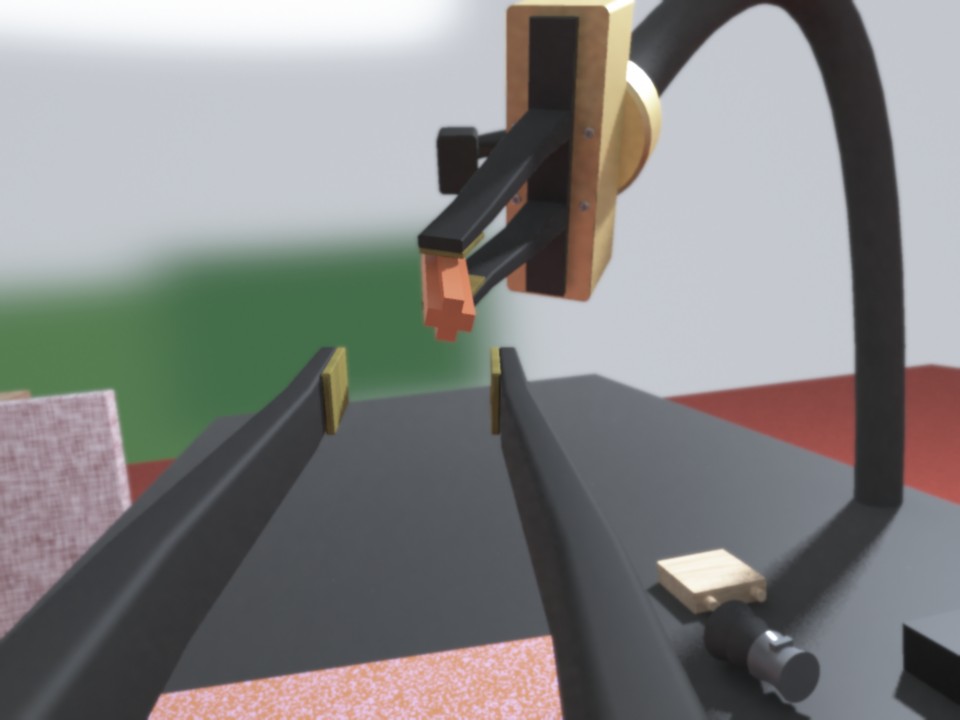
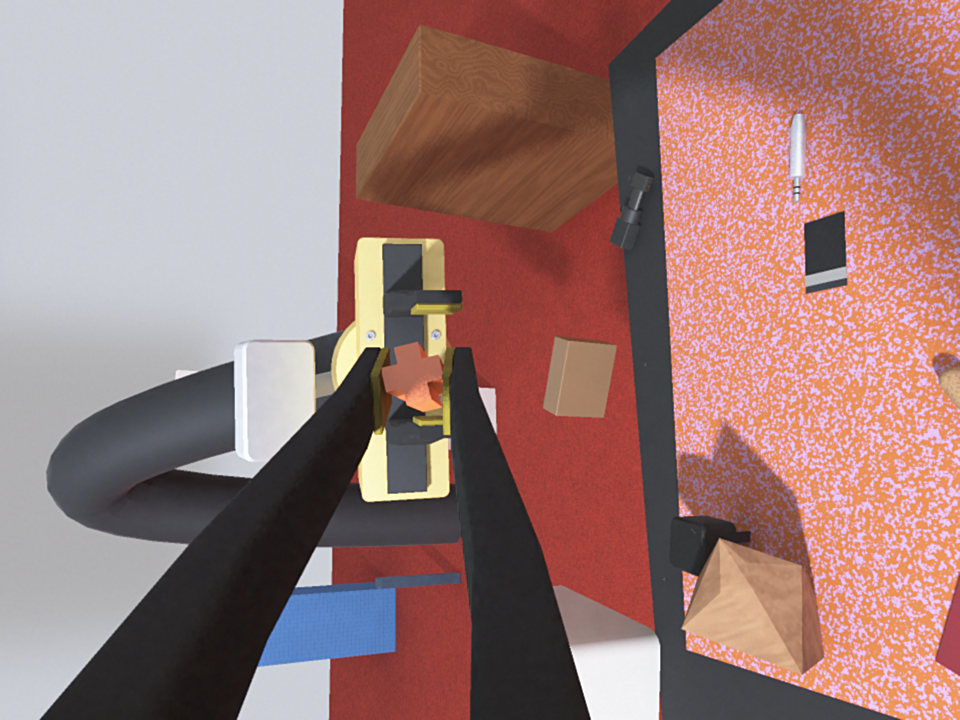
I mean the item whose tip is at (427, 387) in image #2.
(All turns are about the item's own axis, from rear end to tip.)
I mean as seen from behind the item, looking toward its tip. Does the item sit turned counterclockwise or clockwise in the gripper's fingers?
Counterclockwise
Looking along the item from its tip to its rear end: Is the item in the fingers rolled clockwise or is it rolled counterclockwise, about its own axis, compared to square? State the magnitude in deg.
Clockwise, 14°
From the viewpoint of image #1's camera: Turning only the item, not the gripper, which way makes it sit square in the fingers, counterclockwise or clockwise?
Counterclockwise
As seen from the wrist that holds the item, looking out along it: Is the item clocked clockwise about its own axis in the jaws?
No
